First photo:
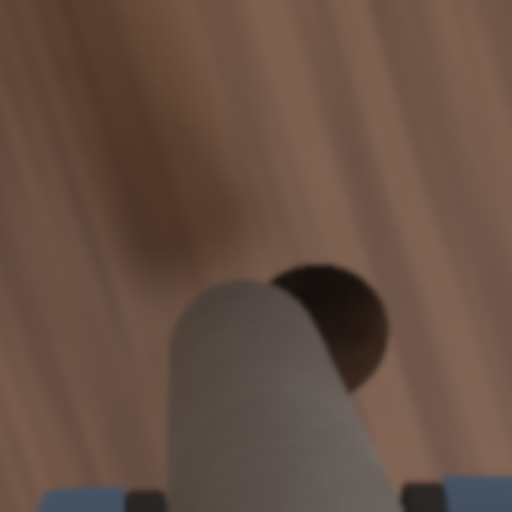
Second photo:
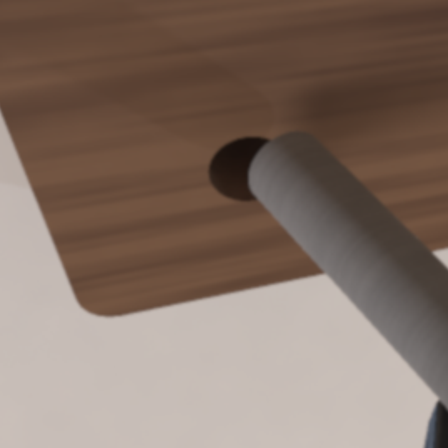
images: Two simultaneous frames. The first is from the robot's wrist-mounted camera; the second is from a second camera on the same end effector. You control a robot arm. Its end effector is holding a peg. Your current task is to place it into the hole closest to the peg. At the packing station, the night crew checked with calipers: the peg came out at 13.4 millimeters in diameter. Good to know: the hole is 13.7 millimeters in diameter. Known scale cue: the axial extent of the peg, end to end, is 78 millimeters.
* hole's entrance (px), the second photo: (250, 169)
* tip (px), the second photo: (286, 167)

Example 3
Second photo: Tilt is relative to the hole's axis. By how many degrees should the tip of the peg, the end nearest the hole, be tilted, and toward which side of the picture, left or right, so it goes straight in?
18° to the right
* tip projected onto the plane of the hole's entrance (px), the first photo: (233, 309)
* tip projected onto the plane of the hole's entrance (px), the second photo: (274, 133)
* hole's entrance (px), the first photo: (315, 333)
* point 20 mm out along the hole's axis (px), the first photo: (357, 455)
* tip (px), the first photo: (245, 360)

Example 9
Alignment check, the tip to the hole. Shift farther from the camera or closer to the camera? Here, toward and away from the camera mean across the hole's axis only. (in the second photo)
farther

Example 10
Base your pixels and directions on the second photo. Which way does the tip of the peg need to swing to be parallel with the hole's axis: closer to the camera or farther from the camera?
farther

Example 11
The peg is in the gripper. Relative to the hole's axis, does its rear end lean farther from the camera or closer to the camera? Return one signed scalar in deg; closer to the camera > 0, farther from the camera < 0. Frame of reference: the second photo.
-4
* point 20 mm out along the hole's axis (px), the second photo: (275, 248)
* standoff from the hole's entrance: 9.2 mm

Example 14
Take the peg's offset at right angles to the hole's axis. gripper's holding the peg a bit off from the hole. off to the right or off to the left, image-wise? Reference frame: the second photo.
to the right

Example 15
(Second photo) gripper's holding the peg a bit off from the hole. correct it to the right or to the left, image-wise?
to the left
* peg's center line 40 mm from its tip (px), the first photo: (274, 488)
